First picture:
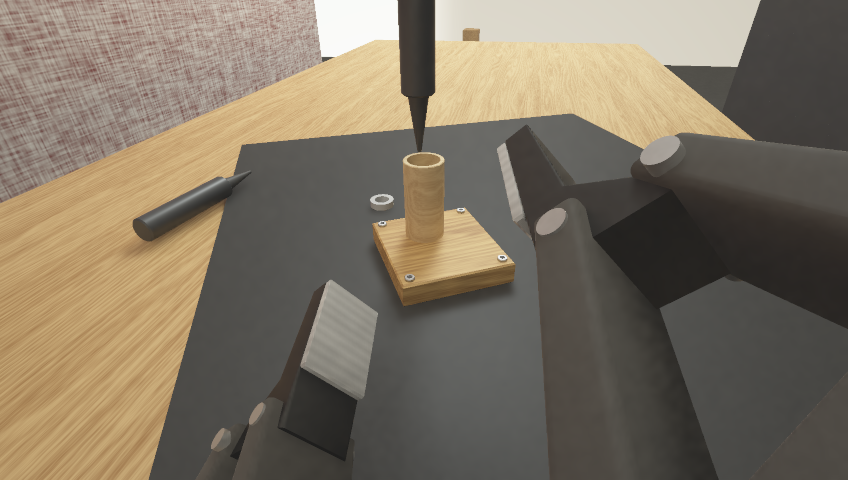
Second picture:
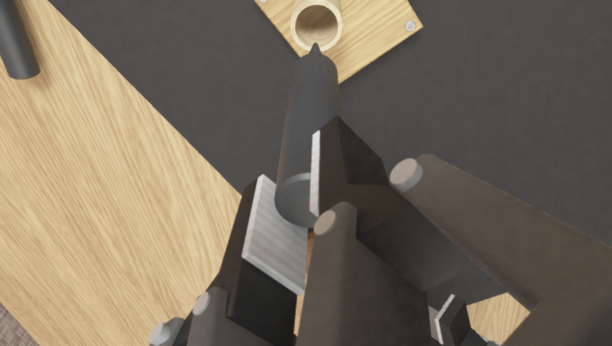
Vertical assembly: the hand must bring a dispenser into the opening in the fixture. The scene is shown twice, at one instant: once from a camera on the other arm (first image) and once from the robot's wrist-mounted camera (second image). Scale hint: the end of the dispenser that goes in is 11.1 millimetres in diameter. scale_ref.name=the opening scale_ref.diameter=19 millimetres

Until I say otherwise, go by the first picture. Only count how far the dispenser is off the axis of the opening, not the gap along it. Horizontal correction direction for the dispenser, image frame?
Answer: right
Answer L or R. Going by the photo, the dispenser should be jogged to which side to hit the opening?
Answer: R
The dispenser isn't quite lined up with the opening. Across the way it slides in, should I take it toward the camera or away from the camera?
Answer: away
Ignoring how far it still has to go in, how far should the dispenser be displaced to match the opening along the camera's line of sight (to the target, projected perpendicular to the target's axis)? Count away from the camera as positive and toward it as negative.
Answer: +5.2 mm
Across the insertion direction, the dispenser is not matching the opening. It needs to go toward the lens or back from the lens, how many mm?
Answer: Back from the lens, 5.2 mm.
